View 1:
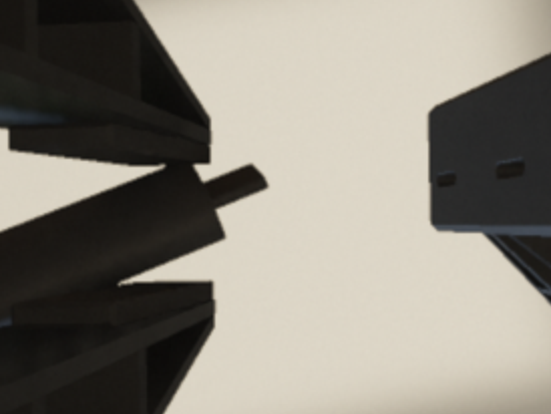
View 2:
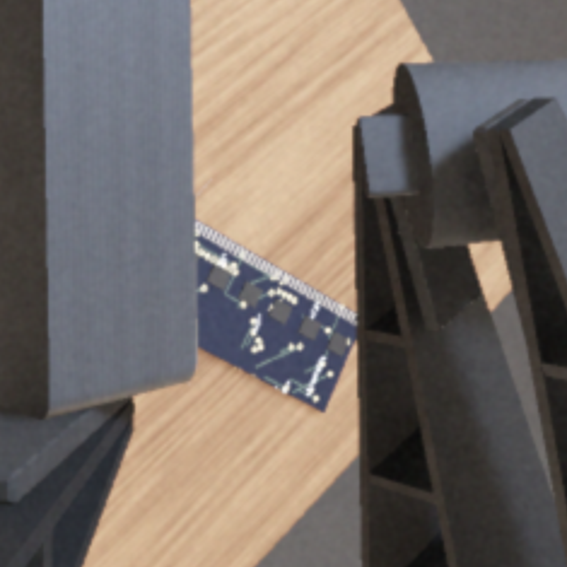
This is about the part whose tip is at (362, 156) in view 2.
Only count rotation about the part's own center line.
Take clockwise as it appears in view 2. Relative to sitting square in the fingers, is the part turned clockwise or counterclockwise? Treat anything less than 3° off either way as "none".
counterclockwise

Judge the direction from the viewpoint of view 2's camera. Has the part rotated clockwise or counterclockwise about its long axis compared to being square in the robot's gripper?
counterclockwise

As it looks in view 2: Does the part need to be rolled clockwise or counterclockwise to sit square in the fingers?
clockwise
